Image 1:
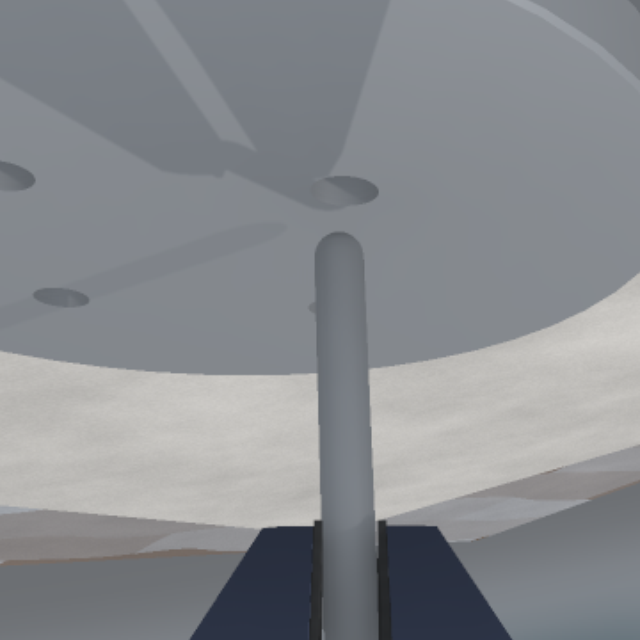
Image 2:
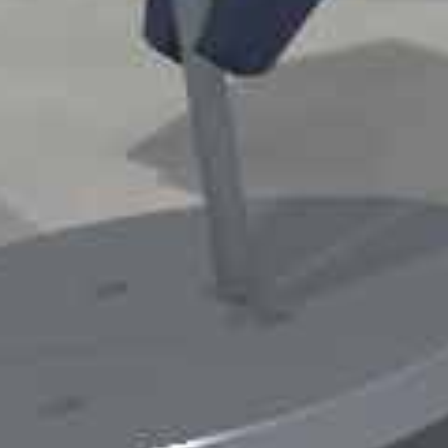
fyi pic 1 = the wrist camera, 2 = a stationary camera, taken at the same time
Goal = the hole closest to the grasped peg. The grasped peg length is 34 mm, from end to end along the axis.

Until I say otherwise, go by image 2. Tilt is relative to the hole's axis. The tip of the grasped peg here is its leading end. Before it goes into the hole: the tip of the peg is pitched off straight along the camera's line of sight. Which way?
Away from the lens
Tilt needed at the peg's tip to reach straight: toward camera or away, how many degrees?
Toward, 3°
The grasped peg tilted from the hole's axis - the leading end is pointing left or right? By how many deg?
2° left
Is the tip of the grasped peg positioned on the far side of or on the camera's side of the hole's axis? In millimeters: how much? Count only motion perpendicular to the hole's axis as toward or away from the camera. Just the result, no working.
1.4 mm to the camera's side
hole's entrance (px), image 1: [344, 191]
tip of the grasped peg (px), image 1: [338, 234]
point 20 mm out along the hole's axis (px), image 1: [335, 435]
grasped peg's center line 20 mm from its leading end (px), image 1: [346, 477]
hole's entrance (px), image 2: [267, 318]
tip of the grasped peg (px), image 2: [240, 303]
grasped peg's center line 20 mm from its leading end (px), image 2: [211, 114]
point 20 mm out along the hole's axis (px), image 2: [230, 130]
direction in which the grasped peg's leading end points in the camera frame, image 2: [0.14, 0.93, 0.35]
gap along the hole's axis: 2.6 mm
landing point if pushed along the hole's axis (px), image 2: [245, 327]
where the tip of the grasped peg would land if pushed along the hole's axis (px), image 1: [339, 205]
